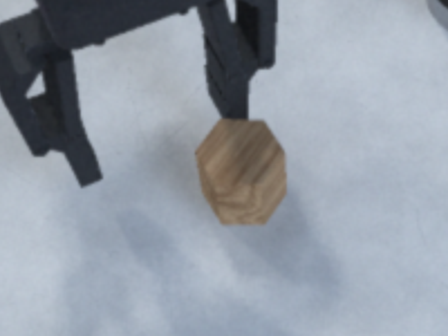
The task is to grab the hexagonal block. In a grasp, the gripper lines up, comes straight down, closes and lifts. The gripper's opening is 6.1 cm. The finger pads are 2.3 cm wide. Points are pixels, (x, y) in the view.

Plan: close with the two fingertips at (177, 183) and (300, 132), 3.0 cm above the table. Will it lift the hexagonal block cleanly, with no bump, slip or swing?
Yes.
